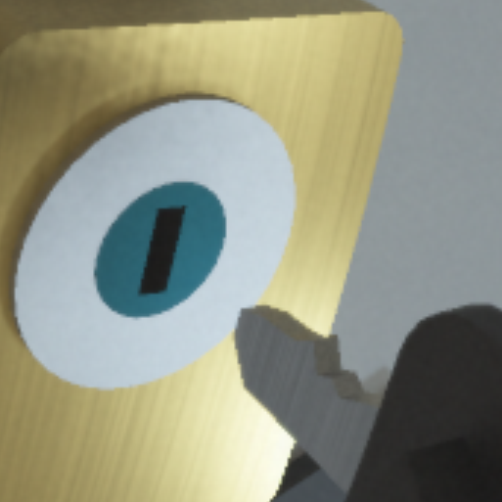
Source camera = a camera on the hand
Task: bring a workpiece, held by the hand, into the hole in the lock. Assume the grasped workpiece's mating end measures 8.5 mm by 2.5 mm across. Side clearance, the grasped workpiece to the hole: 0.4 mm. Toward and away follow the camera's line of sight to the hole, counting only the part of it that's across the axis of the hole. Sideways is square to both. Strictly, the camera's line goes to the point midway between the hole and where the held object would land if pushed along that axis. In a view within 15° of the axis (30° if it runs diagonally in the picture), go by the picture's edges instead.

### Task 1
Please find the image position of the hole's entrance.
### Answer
(161, 251)

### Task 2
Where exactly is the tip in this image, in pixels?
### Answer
(249, 320)

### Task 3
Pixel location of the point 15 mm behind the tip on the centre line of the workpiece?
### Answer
(357, 422)

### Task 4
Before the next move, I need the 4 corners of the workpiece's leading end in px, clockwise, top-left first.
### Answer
(240, 308), (264, 304), (257, 331), (232, 336)

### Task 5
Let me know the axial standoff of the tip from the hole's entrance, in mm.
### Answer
21.3 mm

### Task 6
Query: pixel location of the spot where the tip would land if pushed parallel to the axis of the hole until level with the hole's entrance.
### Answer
(129, 201)

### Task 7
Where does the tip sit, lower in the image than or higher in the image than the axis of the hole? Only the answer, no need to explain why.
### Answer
higher

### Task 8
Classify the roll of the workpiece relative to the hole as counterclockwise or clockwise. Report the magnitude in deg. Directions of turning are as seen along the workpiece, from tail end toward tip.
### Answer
0.0°

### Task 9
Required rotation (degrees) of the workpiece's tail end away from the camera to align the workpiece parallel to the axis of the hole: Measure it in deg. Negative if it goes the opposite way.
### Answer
-1.9

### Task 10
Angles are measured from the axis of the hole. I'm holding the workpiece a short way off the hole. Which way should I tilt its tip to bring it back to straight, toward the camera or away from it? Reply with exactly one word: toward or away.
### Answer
away

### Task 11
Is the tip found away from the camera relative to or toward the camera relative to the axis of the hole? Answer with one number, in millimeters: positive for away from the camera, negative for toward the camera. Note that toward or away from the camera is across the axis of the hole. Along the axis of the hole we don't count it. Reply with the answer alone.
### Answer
-7.4

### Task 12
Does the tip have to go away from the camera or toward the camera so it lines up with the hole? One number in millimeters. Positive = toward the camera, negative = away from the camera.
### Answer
-7.4
